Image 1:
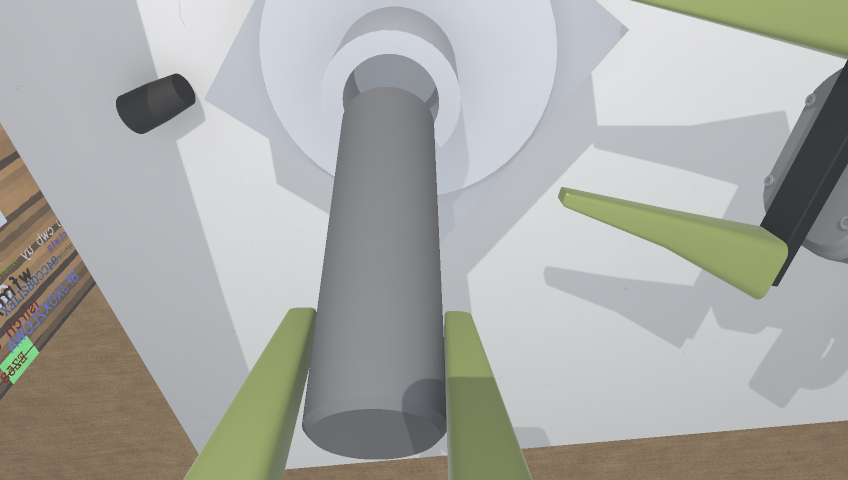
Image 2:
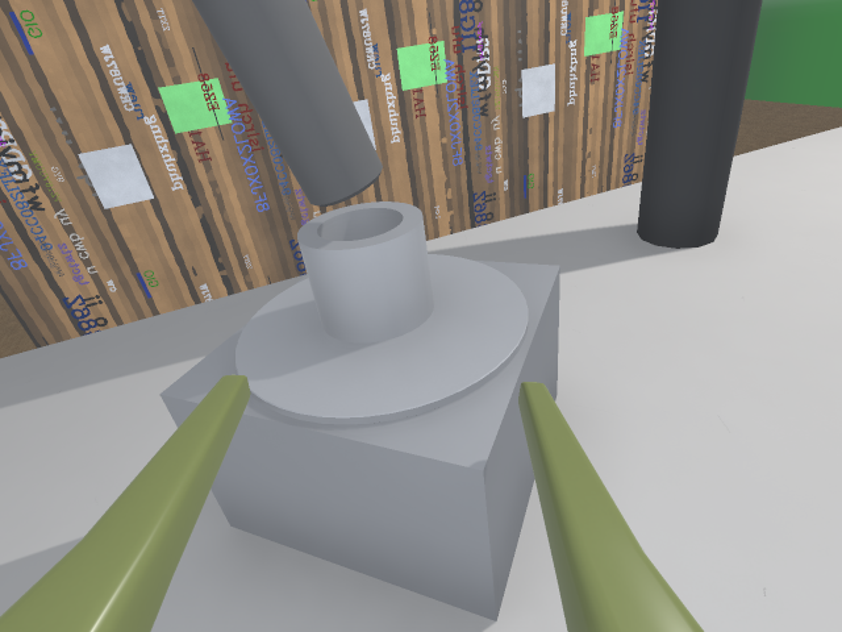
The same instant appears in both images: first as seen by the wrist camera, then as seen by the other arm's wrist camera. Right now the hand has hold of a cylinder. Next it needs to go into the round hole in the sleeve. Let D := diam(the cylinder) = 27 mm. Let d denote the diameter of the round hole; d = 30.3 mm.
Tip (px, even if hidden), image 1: (388, 123)
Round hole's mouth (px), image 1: (390, 102)
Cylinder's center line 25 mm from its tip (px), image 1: (385, 181)
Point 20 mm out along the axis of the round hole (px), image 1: (386, 127)
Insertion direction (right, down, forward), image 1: [0.01, -0.55, 0.84]
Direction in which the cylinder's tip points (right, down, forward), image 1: [-0.02, -0.75, 0.66]
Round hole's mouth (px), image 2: (360, 223)
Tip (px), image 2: (347, 187)
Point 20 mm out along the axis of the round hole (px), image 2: (348, 165)
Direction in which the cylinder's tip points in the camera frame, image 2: [0.38, 0.74, 0.56]
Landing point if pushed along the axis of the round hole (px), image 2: (355, 224)
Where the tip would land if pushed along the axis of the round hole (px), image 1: (390, 107)
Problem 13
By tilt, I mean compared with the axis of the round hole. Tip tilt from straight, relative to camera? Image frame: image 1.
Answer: 15° toward the camera.
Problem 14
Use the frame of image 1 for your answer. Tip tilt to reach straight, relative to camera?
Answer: 15° away from the camera.
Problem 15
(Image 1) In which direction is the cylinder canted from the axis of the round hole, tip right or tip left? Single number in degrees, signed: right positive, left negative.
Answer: -4
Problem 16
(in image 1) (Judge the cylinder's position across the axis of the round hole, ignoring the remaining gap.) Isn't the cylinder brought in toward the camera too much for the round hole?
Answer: No
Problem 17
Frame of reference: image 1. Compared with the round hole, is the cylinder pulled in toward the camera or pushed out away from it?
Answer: Pushed out
